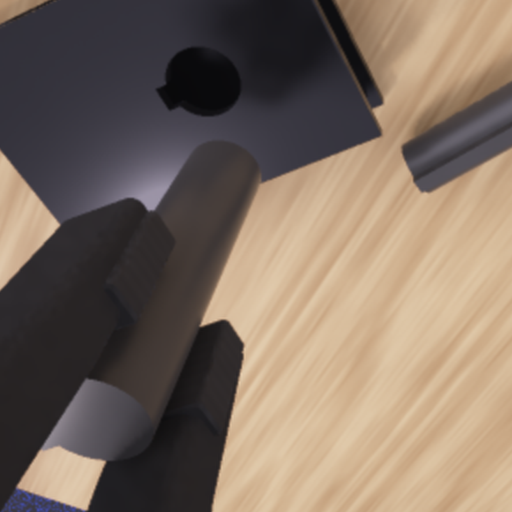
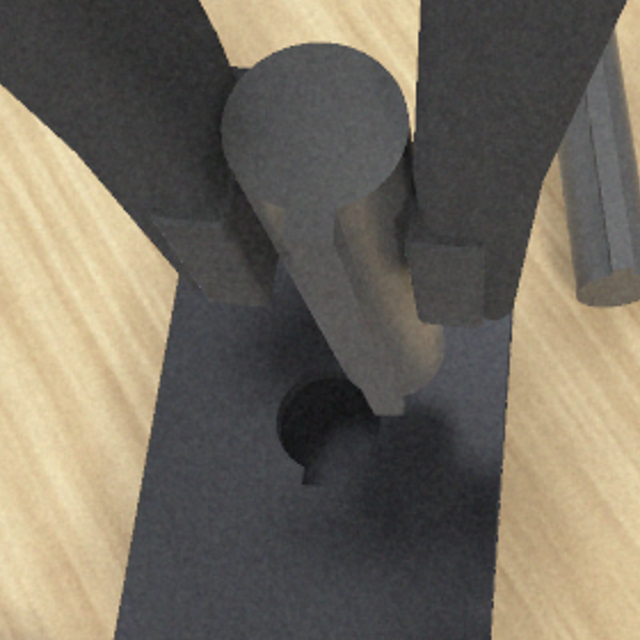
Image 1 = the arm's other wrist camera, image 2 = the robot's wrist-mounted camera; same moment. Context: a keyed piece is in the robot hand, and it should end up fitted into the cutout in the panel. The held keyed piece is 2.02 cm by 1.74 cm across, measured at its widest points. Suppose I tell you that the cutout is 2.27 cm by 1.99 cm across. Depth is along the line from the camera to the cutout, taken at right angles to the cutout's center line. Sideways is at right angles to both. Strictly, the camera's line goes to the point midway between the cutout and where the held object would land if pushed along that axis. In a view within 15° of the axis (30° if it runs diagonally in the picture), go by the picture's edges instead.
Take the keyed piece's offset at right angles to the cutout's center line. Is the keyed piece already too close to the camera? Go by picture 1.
No
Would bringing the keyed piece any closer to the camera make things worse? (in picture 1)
No
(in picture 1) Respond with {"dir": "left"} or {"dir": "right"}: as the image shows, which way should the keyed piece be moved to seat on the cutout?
{"dir": "left"}
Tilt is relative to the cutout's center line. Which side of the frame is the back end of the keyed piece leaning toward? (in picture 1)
Left
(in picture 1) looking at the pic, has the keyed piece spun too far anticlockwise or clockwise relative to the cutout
anticlockwise
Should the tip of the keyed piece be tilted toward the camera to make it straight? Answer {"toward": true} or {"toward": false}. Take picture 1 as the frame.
{"toward": false}
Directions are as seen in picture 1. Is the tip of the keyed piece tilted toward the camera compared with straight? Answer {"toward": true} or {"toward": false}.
{"toward": true}
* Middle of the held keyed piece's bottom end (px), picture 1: (224, 173)
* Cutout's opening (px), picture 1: (203, 82)
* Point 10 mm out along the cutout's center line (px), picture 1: (192, 97)
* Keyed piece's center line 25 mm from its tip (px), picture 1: (189, 238)
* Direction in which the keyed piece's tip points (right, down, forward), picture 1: [0.06, -0.48, 0.88]
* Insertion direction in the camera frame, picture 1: [0.01, -0.46, 0.89]
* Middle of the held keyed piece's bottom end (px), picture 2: (391, 345)
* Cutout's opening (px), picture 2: (328, 420)
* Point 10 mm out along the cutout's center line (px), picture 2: (319, 405)
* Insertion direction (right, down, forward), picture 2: [0.01, 0.28, 0.96]
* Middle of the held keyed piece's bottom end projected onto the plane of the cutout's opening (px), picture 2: (406, 398)
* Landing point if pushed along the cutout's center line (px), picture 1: (248, 120)
